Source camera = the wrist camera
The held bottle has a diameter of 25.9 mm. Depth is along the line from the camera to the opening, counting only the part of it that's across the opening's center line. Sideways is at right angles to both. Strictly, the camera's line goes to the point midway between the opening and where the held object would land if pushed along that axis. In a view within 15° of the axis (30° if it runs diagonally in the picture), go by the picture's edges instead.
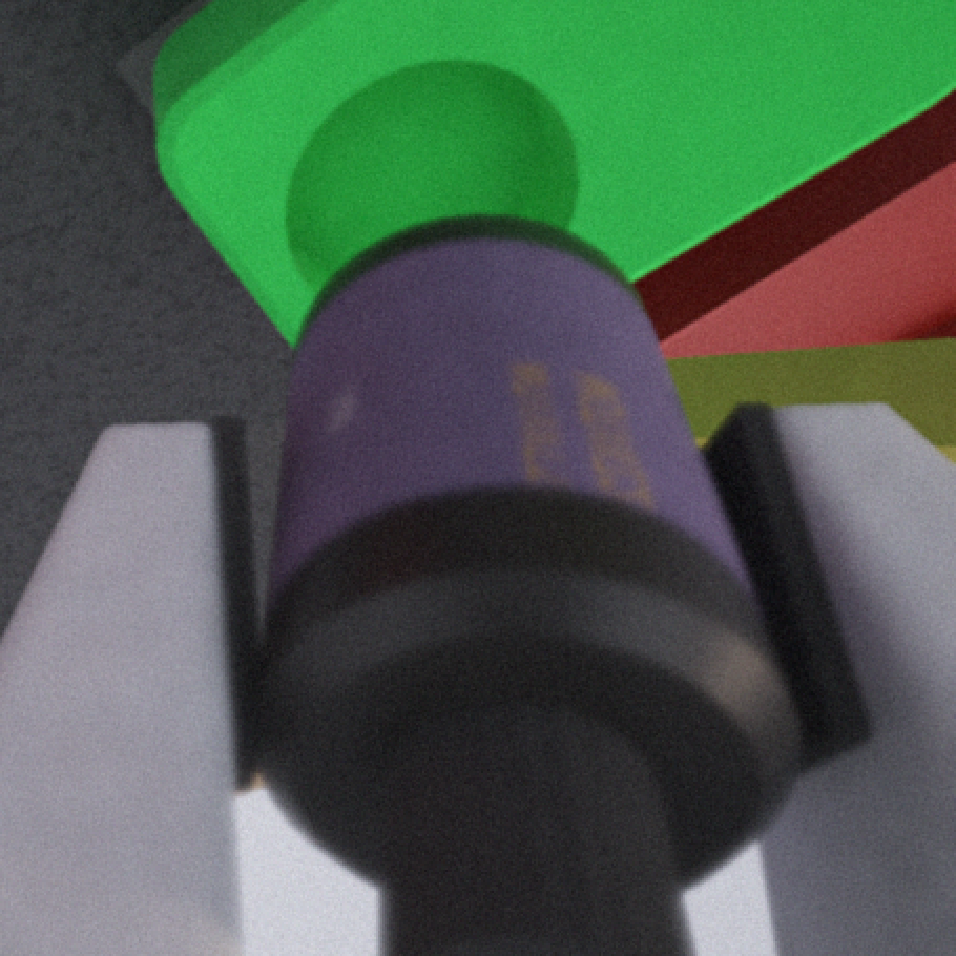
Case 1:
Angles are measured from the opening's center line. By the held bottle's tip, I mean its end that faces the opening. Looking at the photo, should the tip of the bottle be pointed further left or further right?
It should be pointed further left.
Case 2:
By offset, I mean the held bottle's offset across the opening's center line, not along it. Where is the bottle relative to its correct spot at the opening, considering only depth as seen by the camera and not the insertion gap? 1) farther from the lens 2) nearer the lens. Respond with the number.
1
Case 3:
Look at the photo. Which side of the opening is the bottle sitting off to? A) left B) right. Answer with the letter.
A
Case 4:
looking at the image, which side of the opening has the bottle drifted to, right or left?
left
